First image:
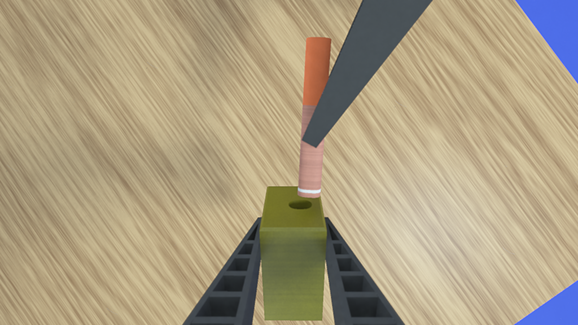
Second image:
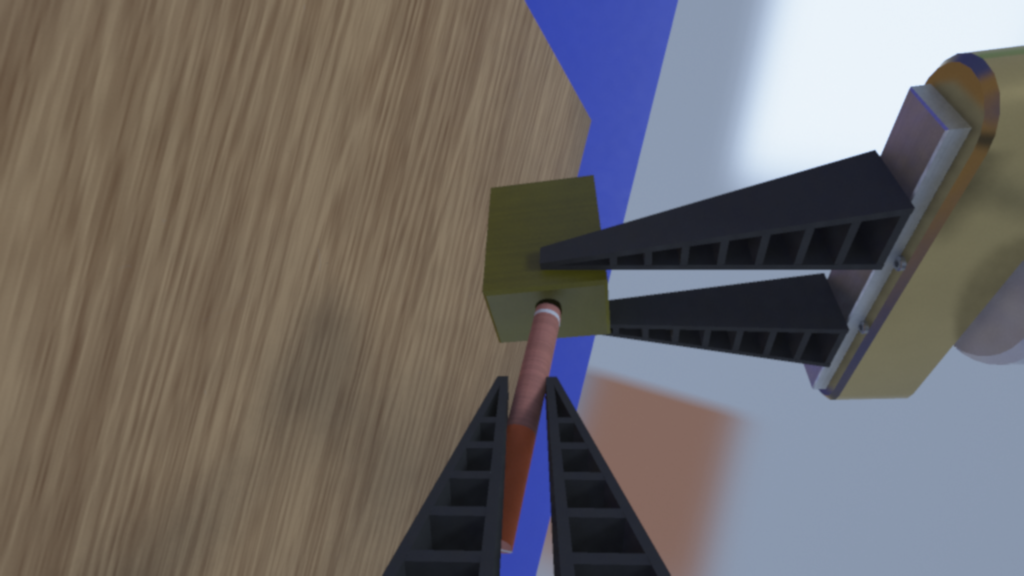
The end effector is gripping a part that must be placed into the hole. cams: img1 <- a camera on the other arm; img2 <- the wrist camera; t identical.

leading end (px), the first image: (308, 194)
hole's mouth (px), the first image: (300, 204)
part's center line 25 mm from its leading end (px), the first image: (311, 148)
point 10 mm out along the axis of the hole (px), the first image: (300, 188)
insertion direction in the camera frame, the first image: [0.01, 0.92, 0.39]
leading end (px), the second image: (548, 314)
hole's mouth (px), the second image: (548, 309)
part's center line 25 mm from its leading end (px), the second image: (534, 372)
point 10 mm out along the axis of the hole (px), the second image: (549, 331)
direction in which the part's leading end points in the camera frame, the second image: [0.22, -0.72, 0.66]
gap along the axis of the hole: 6 mm
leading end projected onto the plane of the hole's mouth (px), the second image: (547, 301)
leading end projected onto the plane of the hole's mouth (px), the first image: (308, 204)
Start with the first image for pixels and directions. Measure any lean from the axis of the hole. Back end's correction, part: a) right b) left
b
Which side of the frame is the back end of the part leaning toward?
Right
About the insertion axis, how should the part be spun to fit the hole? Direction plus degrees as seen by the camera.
CCW 4.1°
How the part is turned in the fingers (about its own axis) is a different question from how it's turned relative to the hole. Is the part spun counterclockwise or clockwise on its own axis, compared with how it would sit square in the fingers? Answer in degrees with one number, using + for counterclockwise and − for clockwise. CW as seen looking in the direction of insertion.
4.4
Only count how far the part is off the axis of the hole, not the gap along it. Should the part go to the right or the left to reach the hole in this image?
The left
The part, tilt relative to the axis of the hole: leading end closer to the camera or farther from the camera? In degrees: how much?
11.2° closer
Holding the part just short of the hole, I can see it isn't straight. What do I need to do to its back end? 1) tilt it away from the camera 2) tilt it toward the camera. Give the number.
2
